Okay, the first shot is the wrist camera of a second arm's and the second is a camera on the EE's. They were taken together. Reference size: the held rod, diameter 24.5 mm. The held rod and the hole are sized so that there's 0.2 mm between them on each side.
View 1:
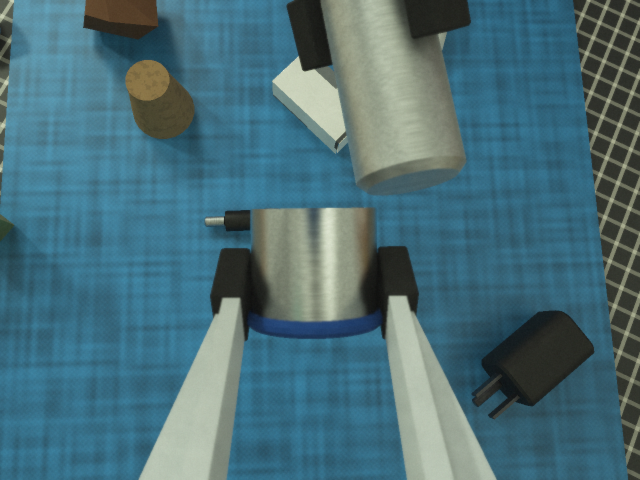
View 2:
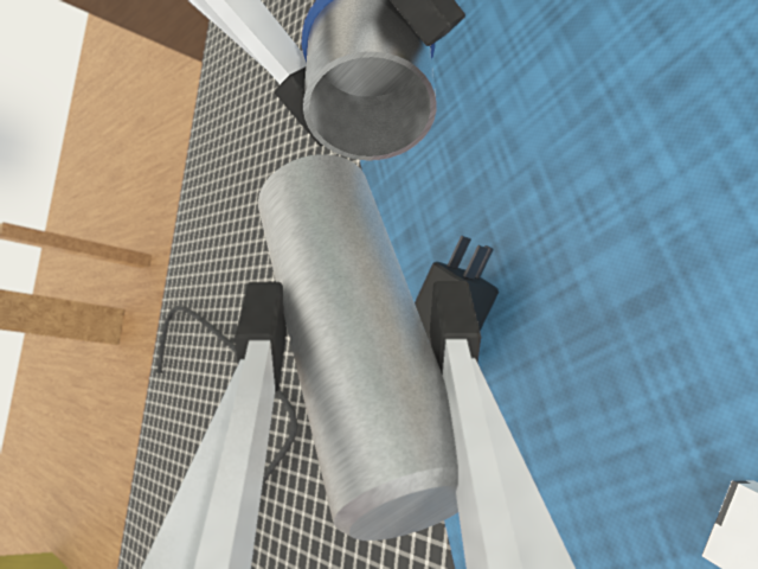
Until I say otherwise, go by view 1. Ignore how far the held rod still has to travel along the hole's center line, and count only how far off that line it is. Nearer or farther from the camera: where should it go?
nearer
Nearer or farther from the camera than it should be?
farther
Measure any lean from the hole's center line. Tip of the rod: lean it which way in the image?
Left
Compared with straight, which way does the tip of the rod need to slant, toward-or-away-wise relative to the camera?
Away from the camera
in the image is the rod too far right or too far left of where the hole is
too far right
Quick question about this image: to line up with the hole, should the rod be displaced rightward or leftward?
It should be displaced leftward.
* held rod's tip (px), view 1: (412, 182)
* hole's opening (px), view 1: (313, 208)
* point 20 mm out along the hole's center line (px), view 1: (312, 115)
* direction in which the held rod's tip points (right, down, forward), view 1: [0.18, 0.97, -0.14]
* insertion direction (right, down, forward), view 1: [0.01, 1.00, 0.05]
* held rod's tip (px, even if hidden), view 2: (311, 191)
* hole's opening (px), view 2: (370, 110)
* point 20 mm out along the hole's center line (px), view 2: (371, 178)
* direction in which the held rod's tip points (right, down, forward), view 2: [-0.27, -0.77, 0.58]
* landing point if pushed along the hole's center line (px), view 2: (312, 174)
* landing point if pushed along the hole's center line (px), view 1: (412, 207)
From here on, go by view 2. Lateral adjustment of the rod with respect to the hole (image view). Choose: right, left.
Right
